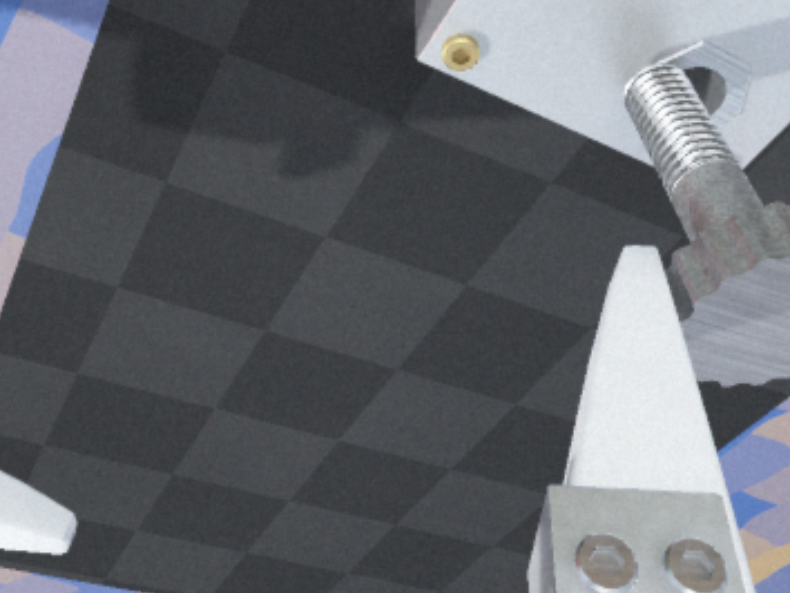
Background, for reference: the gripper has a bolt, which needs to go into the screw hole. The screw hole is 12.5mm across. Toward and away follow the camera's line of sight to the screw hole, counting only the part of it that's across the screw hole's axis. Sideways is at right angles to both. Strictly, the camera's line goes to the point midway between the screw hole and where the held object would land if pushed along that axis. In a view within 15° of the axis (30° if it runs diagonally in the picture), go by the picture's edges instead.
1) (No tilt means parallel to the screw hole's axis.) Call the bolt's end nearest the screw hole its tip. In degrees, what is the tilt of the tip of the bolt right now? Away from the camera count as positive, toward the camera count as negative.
-4°

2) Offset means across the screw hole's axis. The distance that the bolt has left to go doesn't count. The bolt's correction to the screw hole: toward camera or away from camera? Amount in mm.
Away from camera, 6.0 mm.

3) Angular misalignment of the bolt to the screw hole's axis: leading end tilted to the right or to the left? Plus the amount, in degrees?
4 degrees left

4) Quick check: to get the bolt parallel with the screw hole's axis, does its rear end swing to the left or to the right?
left

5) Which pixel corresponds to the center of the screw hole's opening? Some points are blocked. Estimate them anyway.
[691, 96]

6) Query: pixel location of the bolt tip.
[654, 88]

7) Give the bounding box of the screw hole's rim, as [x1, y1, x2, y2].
[656, 67, 726, 123]

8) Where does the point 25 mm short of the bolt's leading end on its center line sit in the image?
[706, 185]

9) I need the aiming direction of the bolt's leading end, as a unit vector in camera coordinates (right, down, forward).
[-0.14, -0.66, 0.74]

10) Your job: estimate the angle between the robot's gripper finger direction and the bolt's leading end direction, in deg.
10

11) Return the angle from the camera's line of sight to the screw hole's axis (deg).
40

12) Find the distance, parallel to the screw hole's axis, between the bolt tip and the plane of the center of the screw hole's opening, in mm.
1.5 mm

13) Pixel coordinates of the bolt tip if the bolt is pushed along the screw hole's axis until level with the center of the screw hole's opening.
[652, 83]

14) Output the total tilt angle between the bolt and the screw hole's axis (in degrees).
6
